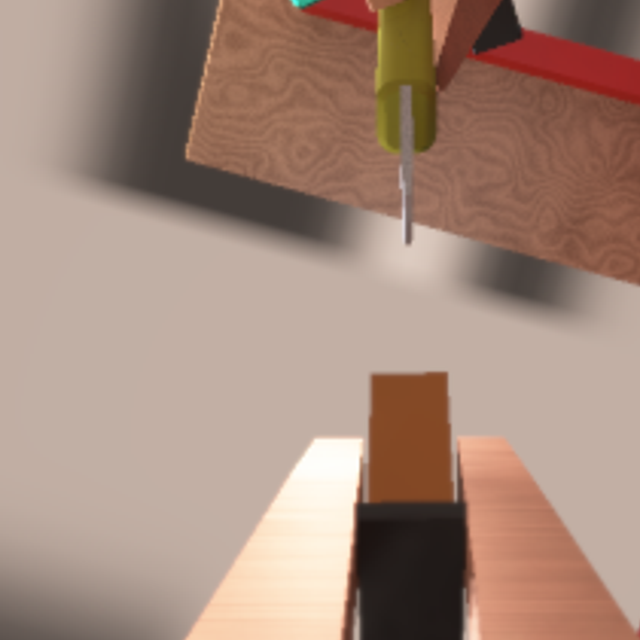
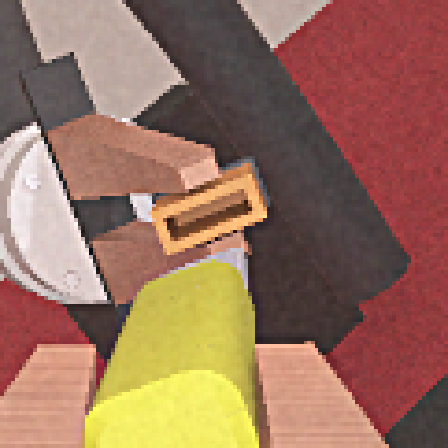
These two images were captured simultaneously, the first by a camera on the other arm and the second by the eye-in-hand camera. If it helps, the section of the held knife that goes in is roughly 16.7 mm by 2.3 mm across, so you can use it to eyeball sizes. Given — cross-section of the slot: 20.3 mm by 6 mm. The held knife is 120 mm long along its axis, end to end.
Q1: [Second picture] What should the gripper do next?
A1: It's lined up and straight, so slide it straight in.
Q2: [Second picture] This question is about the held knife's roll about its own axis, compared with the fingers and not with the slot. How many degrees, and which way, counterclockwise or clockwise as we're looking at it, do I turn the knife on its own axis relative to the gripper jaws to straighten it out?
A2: 20.7 degrees clockwise
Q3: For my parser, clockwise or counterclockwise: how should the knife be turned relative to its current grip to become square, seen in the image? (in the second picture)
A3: clockwise
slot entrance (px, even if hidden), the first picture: [409, 440]
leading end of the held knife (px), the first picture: [407, 220]
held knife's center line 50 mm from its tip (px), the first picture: [406, 114]
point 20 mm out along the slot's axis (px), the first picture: [409, 363]
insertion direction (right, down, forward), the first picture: [0.00, 0.65, -0.76]
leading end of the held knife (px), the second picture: [203, 262]
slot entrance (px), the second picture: [208, 215]
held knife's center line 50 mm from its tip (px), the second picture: [193, 315]
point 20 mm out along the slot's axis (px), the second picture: [206, 227]
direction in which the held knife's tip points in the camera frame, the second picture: [0.06, -0.26, 0.96]
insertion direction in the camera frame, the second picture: [0.06, -0.25, 0.97]
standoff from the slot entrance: 69.5 mm
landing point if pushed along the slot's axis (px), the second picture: [211, 214]
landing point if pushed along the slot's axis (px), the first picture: [409, 445]
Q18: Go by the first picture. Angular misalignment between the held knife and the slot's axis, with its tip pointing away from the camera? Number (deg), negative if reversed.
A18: 0.1
